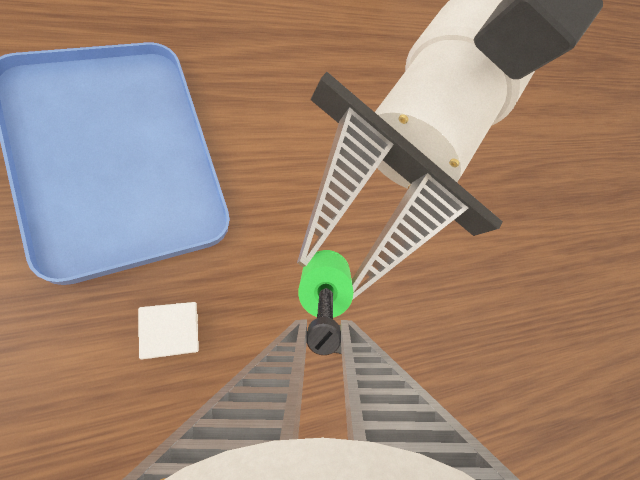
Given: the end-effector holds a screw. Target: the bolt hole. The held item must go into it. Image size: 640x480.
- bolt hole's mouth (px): [325, 293]
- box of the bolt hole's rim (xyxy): [317, 284, 334, 301]
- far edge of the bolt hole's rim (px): [325, 301]
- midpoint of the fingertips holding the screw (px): [323, 328]
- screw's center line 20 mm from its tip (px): [325, 315]
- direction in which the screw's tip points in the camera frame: [0.04, -0.24, 0.97]
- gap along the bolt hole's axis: 2.5 mm
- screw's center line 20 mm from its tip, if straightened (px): [325, 314]
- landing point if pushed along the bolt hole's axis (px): [326, 292]
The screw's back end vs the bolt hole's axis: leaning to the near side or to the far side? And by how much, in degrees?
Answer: 1 degree to the far side
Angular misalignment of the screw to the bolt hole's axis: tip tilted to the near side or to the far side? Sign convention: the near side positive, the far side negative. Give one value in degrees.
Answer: +1
